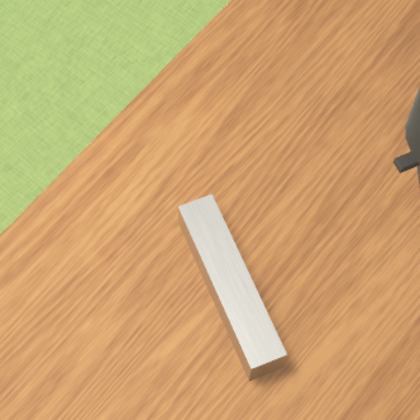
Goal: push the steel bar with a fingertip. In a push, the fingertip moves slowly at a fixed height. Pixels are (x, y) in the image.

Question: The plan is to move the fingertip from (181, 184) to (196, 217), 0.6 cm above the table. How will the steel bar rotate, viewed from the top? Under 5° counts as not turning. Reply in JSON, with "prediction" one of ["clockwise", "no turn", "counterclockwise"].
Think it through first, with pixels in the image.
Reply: In the image, it goes mostly down.
The center of mass is at (230, 286). Projected to the push's height, it's at (229, 290).
The push's line passes through the center of mass.
Pushing down, through the center of mass, slides it with almost no turn.
Answer: {"prediction": "no turn"}
